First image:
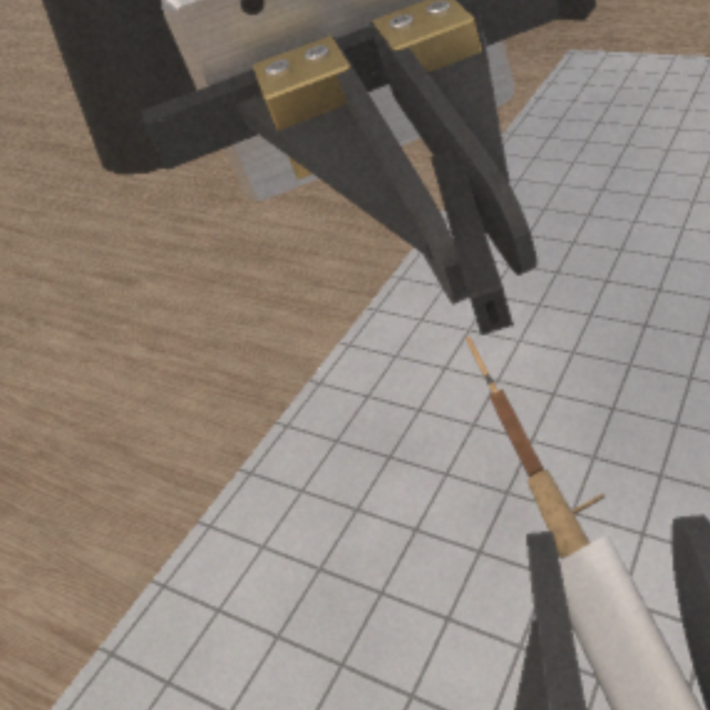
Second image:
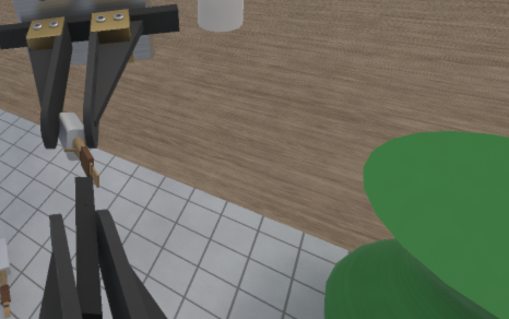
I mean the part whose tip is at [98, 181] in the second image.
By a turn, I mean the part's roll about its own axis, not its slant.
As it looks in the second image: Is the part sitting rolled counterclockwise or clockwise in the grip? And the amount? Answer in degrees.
clockwise, 8 deg

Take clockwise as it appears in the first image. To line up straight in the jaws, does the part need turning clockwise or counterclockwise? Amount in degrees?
clockwise, 8 deg
